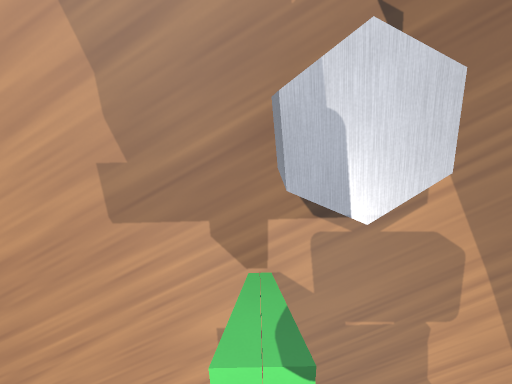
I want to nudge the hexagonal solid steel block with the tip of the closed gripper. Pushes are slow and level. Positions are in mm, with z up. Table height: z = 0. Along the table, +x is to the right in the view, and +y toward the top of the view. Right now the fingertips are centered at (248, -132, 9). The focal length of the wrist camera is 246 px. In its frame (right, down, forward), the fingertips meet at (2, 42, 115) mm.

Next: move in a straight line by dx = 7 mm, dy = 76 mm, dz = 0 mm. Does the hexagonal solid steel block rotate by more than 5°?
Yes.

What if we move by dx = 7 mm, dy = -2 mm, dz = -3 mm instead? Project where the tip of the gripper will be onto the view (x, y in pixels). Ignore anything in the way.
(274, 279)
